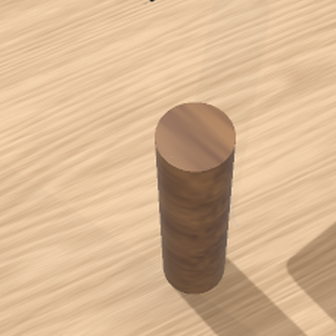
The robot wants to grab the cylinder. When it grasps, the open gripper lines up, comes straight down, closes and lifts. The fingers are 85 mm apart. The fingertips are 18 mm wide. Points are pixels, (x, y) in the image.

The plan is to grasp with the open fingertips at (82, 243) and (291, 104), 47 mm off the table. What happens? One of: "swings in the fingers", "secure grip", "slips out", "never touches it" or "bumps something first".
secure grip
